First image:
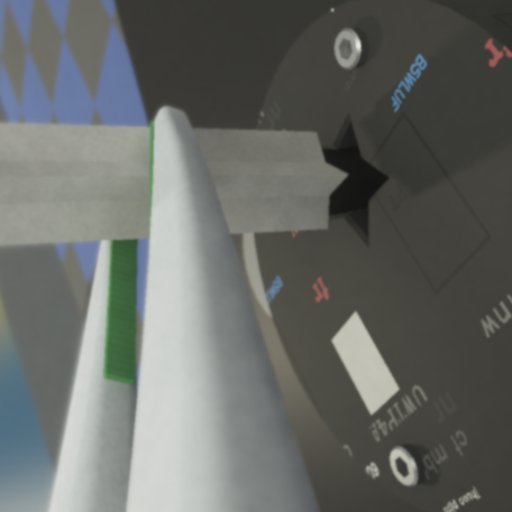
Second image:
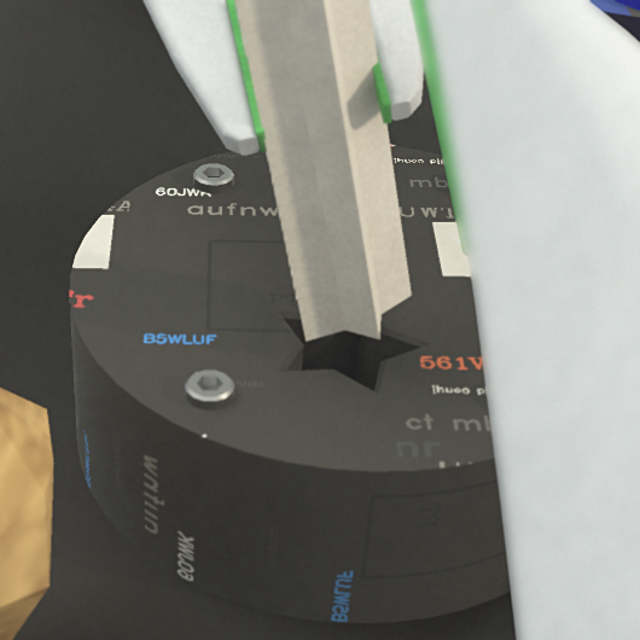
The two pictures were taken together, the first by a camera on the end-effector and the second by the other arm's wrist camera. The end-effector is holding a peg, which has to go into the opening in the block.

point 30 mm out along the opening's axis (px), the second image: [364, 157]
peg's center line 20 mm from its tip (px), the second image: [328, 187]
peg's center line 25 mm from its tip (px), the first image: [192, 184]
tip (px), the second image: [350, 308]
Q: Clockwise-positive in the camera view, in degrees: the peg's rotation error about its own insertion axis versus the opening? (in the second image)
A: -6°
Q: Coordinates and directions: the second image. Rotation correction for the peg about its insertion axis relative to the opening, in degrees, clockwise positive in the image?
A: +6
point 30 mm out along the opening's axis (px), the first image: [190, 209]
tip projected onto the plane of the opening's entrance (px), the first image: [342, 176]
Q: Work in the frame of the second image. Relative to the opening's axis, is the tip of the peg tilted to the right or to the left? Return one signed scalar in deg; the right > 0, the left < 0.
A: 13
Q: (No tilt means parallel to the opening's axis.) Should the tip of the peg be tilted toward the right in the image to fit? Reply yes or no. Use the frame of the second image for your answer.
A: no
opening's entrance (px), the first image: [345, 181]
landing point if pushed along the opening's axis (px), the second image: [346, 345]
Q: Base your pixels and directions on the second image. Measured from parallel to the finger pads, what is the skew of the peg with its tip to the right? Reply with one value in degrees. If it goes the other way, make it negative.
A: 0
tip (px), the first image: [310, 182]
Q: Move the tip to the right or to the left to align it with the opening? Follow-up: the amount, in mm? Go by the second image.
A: 0.2 mm left
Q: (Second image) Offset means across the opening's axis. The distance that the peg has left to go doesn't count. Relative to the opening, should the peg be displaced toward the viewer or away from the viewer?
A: Away from the viewer
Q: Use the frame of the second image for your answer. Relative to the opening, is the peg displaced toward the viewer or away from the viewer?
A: Toward the viewer
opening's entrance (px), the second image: [345, 341]
